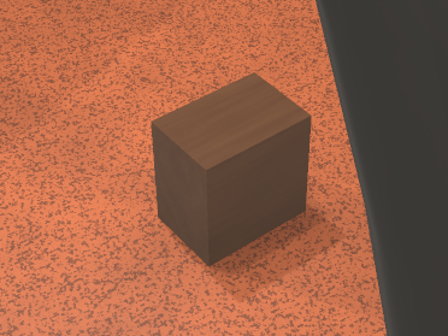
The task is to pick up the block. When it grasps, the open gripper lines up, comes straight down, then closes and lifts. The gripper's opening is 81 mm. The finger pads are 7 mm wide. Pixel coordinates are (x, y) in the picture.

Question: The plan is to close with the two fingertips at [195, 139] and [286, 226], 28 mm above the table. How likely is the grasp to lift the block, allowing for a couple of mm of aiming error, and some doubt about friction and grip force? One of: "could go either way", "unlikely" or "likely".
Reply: likely
